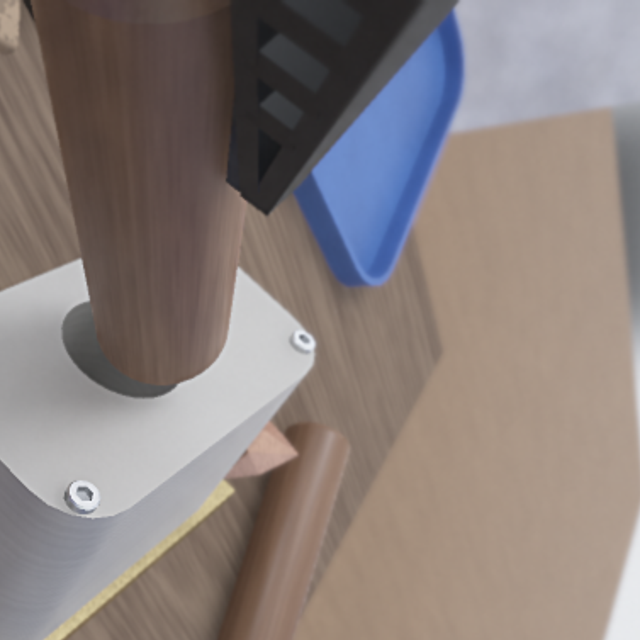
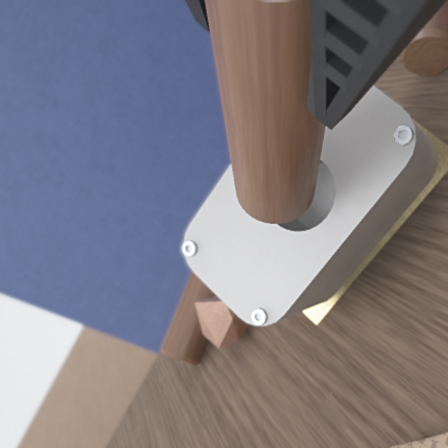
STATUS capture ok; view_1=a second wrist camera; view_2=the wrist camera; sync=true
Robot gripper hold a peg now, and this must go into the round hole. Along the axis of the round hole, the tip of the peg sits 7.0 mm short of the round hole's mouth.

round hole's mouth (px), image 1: (124, 347)
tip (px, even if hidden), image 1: (162, 328)
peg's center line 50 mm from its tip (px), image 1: (157, 138)
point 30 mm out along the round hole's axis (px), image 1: (196, 214)
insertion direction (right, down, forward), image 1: [-0.40, 0.58, 0.71]
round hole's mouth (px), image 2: (298, 192)
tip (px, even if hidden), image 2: (275, 190)
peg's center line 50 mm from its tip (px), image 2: (275, 74)
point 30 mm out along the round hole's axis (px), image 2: (253, 184)
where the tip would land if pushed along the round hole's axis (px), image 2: (284, 192)
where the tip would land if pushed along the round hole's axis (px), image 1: (146, 355)
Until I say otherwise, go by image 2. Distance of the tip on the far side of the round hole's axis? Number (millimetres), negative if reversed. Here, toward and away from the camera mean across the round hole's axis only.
4.3
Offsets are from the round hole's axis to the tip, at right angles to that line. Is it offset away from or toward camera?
Away
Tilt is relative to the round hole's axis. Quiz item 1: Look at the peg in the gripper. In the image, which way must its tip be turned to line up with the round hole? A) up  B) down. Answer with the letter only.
A
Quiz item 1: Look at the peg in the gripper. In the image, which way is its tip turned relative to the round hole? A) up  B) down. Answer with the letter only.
B
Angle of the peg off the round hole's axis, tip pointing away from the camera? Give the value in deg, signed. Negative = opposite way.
19
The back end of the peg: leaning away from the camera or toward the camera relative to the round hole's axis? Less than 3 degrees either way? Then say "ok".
toward
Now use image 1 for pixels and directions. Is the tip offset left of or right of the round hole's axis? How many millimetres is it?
right, 4.2 mm
